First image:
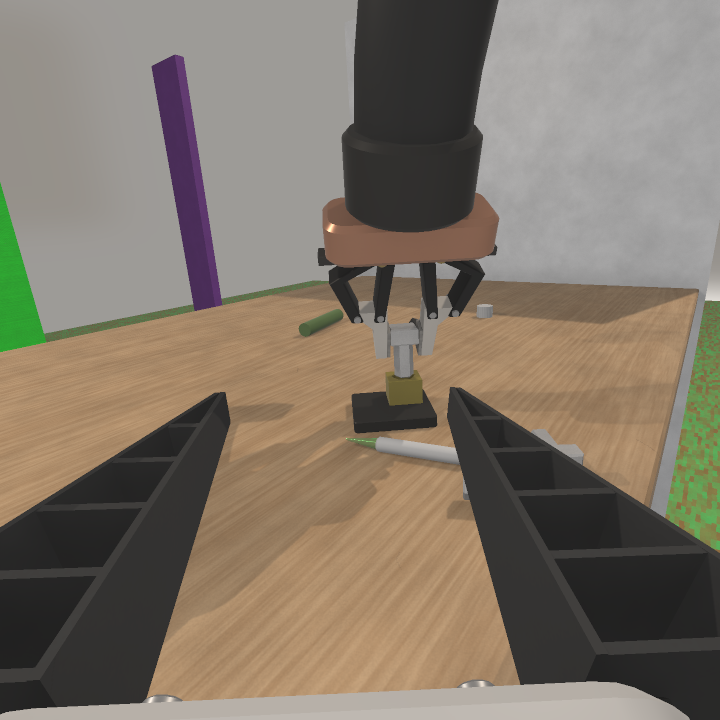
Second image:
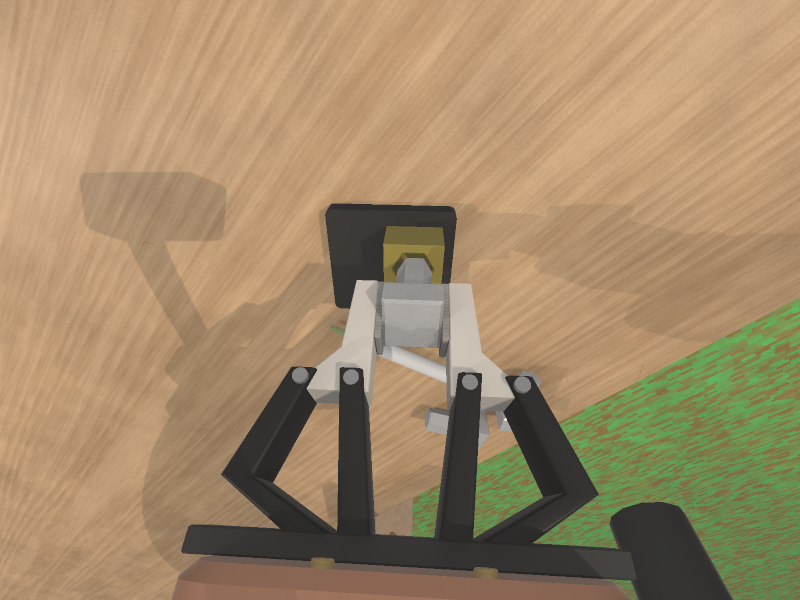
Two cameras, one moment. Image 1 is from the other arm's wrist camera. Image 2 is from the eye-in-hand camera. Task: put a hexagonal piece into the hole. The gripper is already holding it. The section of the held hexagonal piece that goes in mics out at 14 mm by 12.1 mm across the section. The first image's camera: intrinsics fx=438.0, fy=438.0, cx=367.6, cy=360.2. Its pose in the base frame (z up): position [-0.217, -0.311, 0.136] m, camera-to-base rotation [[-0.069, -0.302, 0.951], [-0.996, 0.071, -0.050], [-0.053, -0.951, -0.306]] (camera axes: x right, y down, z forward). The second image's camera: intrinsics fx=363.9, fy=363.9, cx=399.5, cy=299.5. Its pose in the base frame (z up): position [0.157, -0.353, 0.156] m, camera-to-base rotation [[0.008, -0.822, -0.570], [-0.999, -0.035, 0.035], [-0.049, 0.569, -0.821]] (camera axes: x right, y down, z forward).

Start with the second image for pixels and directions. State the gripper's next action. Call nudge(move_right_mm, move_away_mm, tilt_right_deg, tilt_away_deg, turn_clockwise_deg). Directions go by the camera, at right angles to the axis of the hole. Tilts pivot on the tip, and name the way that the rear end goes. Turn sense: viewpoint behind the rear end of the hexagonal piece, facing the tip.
nudge(-0.6, -0.2, 0, 0, 0)
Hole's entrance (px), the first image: (403, 375)
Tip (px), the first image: (404, 375)
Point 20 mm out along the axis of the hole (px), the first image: (402, 349)
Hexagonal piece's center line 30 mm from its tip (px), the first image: (402, 335)
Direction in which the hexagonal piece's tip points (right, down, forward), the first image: [0.06, 0.95, 0.30]
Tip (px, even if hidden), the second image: (414, 270)
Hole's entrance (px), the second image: (413, 269)
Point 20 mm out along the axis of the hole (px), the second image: (411, 297)
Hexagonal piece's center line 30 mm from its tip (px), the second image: (412, 313)
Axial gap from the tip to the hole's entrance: 0.2 mm
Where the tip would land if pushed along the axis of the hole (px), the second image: (414, 270)
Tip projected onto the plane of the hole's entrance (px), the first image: (404, 375)
